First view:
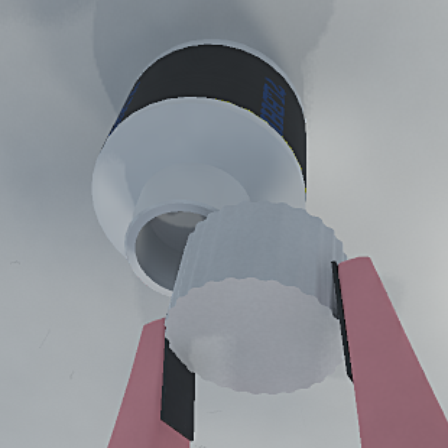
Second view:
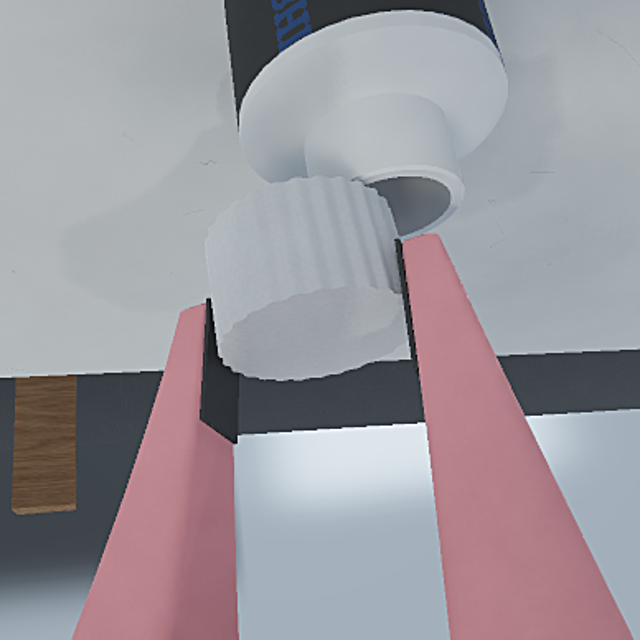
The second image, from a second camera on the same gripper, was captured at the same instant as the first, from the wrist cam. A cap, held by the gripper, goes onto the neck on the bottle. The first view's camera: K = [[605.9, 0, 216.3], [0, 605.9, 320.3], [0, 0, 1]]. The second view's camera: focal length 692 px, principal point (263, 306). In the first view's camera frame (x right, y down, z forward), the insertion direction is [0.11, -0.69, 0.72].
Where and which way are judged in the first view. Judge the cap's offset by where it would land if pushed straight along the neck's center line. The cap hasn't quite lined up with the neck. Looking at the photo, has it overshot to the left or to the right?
It has overshot to the right.

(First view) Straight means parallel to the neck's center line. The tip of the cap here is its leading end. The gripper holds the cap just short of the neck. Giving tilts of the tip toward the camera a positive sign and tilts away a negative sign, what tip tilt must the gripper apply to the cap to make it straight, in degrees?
-6°

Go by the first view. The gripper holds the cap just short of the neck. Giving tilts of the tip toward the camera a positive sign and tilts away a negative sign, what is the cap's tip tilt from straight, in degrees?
+6°

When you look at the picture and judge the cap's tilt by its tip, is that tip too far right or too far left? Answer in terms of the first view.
The tip is too far right.

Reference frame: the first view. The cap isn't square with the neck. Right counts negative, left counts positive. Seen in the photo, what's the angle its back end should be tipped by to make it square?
-2°

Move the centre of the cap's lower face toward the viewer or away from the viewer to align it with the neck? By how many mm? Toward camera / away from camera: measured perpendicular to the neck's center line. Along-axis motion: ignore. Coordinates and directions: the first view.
2.8 mm away

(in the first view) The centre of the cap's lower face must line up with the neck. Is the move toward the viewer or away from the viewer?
away

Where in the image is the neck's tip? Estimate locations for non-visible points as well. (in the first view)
(186, 255)

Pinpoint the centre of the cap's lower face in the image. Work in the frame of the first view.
(264, 266)

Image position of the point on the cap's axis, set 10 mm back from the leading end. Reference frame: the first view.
(259, 302)

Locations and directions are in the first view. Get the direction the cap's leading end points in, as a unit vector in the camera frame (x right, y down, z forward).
[0.15, -0.75, 0.65]

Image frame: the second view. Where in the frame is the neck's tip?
(389, 211)

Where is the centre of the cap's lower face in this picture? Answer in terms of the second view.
(298, 237)

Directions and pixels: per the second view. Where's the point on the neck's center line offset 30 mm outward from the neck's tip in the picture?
(423, 375)

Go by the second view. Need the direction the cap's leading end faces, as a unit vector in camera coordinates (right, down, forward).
[-0.15, -0.87, 0.47]

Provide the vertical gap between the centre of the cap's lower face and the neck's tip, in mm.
2.9

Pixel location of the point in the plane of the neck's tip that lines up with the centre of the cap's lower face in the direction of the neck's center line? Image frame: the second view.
(296, 222)

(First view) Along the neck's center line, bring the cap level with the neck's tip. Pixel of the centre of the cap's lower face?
(265, 257)
